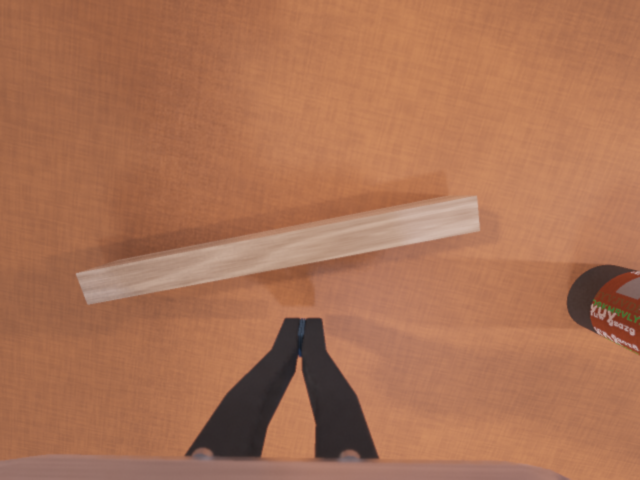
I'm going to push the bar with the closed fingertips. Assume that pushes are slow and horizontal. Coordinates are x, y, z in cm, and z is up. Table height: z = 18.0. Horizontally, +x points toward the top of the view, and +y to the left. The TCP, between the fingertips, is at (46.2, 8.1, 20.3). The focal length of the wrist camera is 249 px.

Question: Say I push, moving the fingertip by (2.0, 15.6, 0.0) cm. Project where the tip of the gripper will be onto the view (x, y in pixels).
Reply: (32, 294)

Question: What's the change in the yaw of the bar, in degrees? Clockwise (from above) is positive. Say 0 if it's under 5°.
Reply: 0
